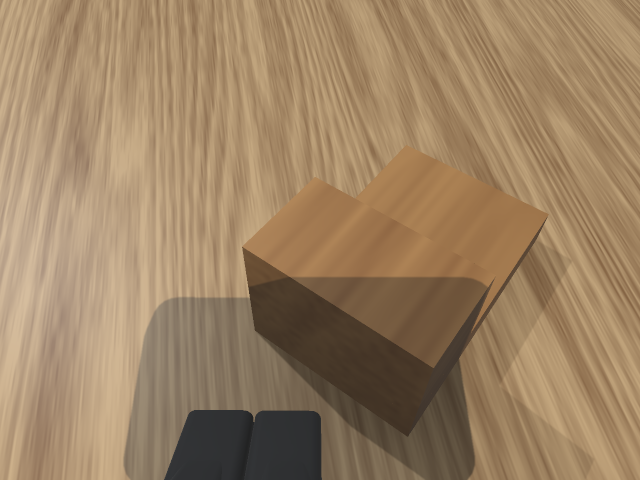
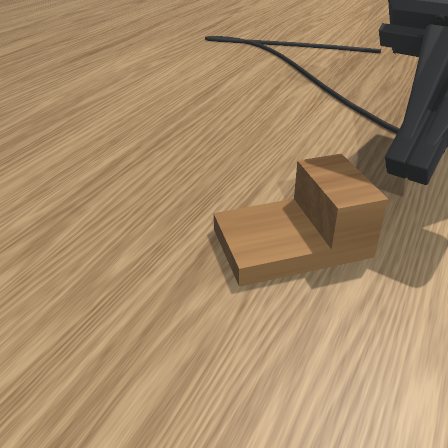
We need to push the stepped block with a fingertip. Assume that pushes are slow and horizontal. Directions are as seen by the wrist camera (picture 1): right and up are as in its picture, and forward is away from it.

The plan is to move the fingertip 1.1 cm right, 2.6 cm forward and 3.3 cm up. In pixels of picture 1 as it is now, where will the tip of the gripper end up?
(318, 261)

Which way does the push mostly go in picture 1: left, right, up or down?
up

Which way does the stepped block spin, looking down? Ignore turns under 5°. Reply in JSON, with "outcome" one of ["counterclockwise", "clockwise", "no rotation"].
{"outcome": "clockwise"}
